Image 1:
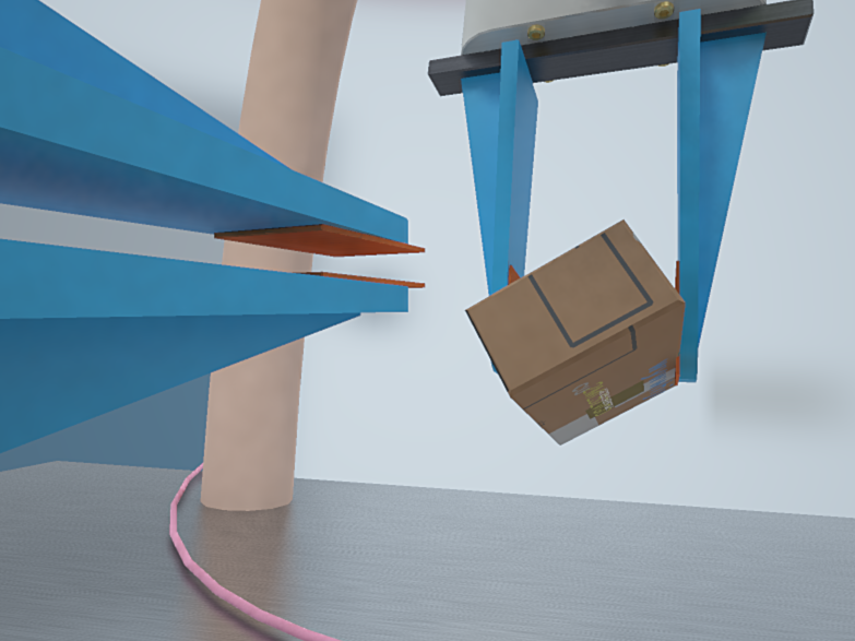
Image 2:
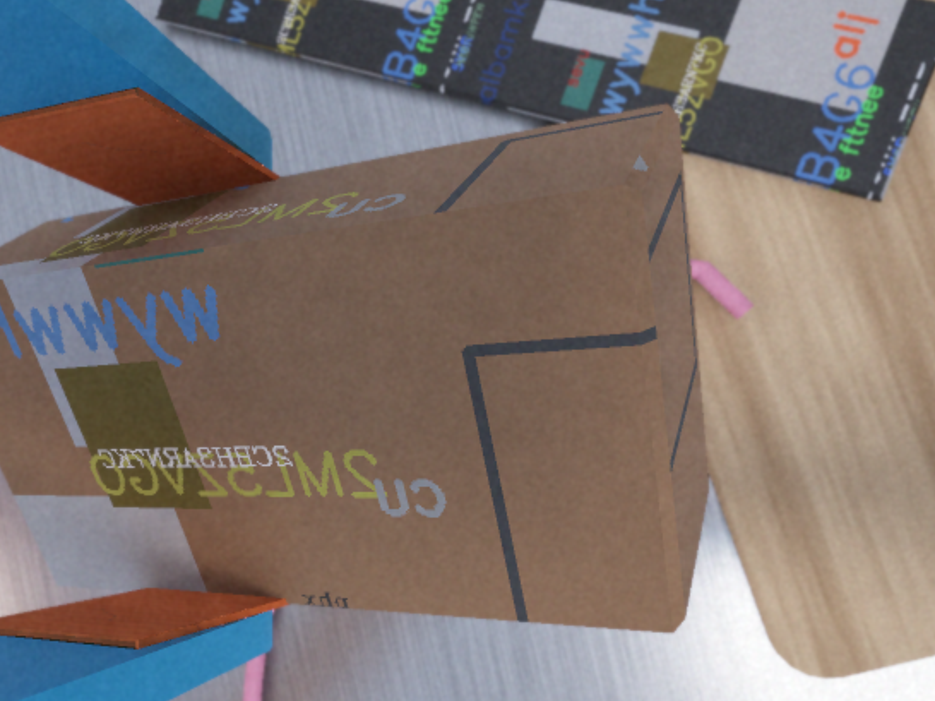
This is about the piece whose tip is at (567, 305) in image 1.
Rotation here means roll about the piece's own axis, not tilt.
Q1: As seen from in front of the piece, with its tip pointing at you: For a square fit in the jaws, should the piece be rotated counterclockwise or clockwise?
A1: Clockwise
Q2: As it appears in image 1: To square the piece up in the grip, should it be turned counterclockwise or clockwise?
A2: Clockwise
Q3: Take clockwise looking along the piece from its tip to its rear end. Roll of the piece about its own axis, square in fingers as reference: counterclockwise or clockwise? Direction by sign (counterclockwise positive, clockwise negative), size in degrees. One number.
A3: 32
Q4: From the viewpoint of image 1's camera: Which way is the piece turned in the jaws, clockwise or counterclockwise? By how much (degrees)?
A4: 32° counterclockwise
